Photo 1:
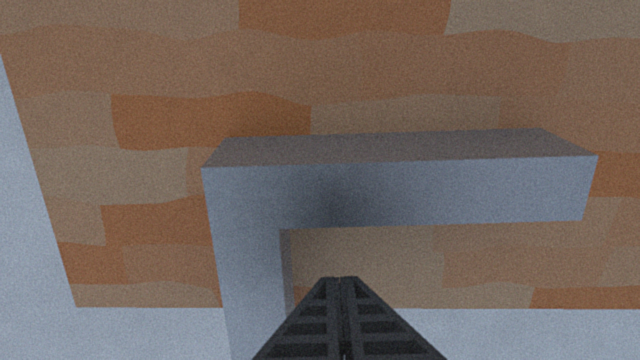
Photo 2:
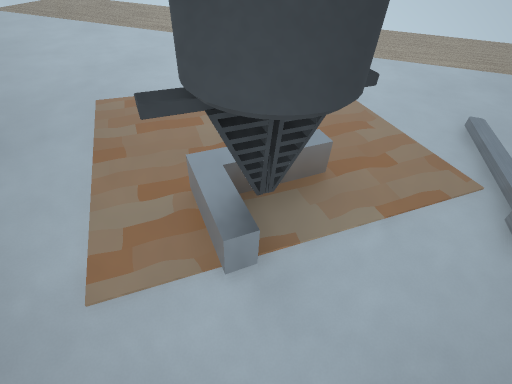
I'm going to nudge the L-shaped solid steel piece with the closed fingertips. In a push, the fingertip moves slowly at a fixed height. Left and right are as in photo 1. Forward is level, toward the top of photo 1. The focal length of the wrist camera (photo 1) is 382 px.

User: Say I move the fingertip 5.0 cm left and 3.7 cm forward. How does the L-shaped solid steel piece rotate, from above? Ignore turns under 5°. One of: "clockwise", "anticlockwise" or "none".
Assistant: clockwise

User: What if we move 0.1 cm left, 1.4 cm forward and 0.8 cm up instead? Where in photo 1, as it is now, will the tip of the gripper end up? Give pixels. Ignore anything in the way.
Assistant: (338, 263)

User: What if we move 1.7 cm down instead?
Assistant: (336, 254)
